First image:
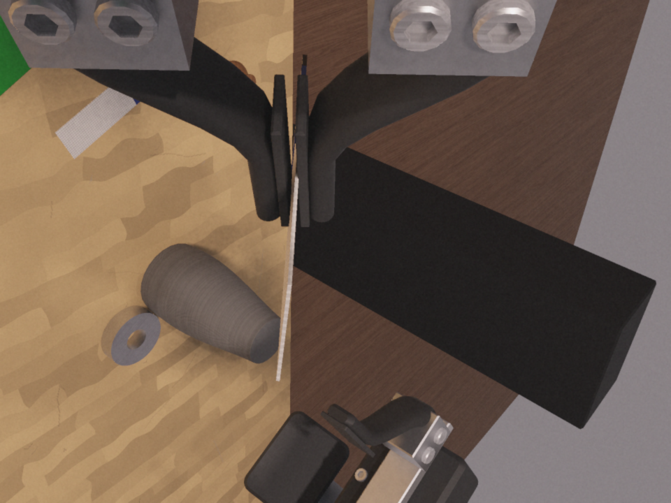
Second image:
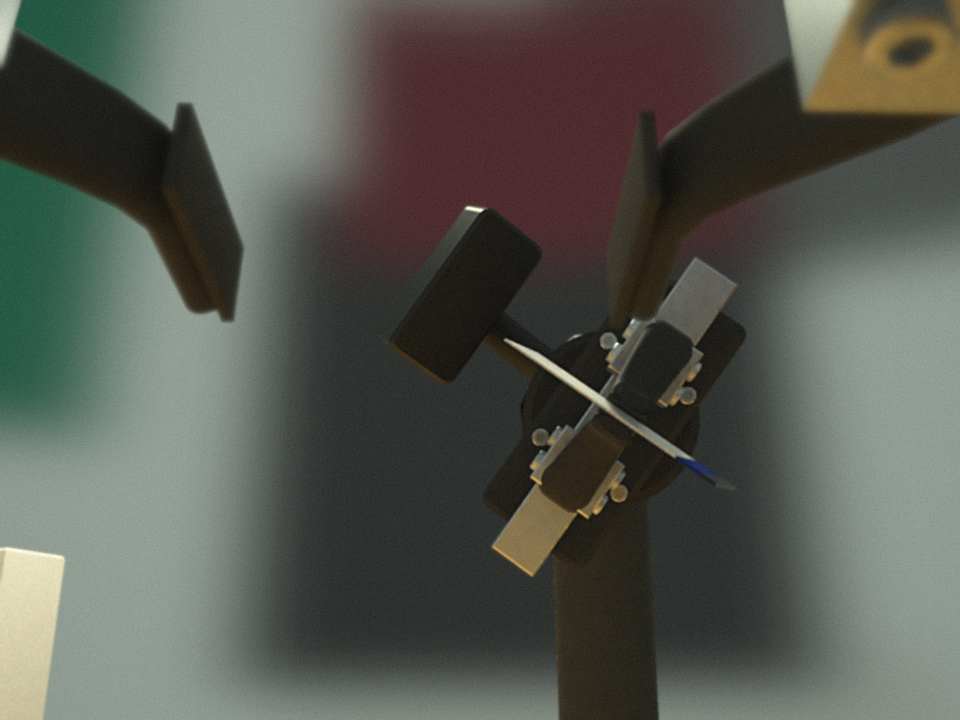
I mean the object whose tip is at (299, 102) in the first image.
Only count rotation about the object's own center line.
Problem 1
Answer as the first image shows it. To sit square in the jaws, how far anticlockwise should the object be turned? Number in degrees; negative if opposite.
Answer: 6
